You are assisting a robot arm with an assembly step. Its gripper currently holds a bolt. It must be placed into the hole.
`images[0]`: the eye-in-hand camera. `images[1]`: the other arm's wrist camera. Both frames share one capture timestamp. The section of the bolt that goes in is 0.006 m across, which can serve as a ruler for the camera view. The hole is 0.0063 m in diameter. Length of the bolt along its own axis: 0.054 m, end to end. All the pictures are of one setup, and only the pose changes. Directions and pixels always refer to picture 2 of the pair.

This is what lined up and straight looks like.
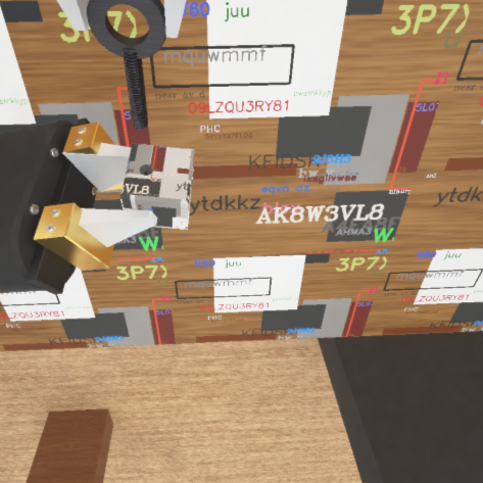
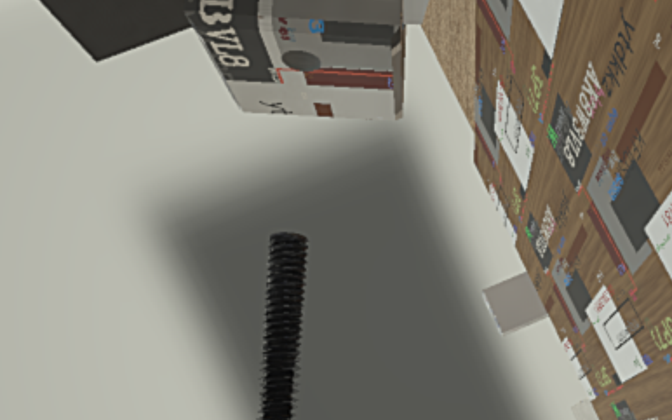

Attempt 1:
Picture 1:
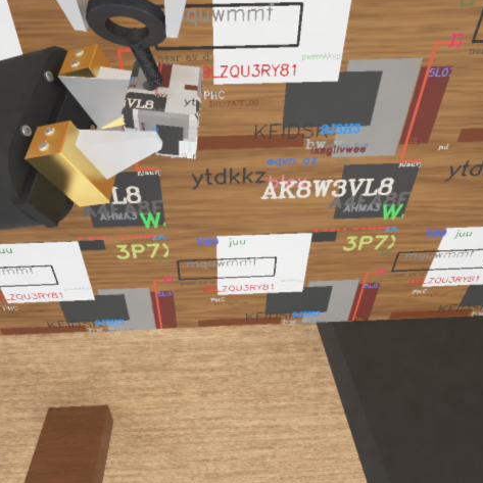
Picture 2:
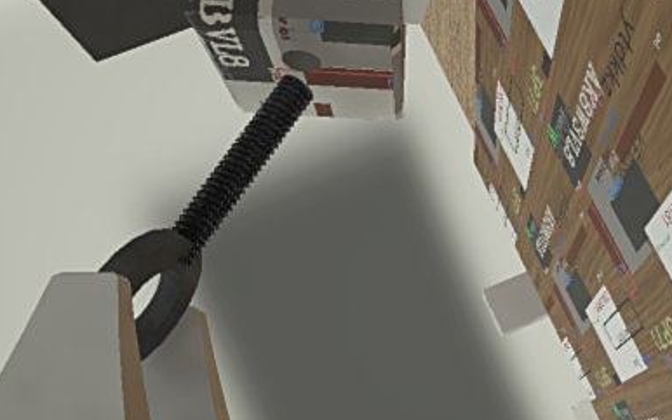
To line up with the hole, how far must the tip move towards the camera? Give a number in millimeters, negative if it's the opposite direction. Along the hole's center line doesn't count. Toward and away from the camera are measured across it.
+2.5
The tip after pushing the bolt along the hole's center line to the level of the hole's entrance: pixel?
(300, 69)
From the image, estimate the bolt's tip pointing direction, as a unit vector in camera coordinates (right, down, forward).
[0.48, -0.84, 0.26]
